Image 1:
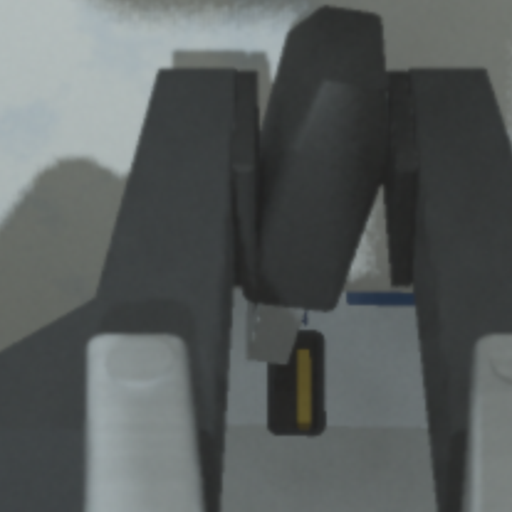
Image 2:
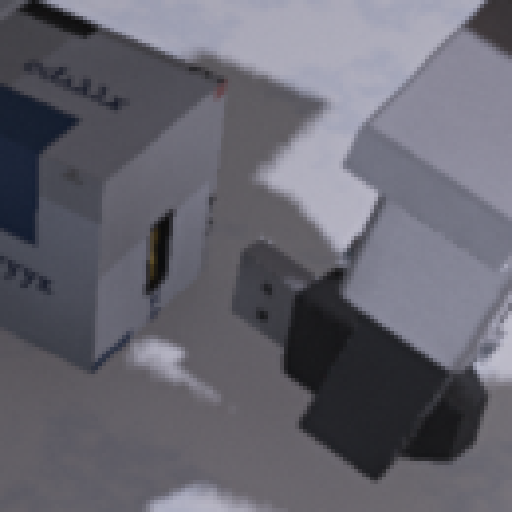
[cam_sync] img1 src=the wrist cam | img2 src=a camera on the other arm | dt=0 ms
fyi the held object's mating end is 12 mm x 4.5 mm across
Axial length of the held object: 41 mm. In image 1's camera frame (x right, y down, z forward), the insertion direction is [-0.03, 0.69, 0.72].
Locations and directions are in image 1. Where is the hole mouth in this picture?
(296, 381)
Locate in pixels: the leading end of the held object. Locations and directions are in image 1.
(266, 317)
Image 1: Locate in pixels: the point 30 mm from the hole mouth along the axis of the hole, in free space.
(306, 217)
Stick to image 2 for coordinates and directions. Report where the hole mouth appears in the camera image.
(159, 253)
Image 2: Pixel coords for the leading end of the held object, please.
(245, 274)
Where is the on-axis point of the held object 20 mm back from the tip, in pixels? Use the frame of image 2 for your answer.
(351, 348)
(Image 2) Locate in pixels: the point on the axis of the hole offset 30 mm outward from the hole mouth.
(336, 337)
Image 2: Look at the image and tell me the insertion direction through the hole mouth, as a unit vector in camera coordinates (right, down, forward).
[-0.78, -0.43, 0.46]
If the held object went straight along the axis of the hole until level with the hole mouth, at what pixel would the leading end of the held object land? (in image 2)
(172, 240)
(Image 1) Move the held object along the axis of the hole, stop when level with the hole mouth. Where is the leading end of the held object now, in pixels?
(264, 381)
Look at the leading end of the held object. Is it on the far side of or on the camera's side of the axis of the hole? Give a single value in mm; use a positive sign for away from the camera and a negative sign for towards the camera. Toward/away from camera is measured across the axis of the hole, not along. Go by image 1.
-0.2
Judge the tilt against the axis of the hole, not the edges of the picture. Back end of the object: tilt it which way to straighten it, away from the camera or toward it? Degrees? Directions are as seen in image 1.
Toward the camera, 3°
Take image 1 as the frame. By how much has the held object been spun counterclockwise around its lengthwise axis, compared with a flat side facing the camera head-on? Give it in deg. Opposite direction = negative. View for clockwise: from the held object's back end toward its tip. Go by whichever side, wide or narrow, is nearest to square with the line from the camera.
13
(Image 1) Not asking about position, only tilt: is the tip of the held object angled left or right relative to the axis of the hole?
Left
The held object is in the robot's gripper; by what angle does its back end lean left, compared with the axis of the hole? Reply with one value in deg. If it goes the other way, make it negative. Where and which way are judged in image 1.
-10
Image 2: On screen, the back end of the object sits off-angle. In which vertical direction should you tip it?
Up
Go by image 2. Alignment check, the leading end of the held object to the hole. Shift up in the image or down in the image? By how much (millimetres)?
2.6 mm down
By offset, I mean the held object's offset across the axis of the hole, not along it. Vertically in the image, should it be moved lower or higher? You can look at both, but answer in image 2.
Lower
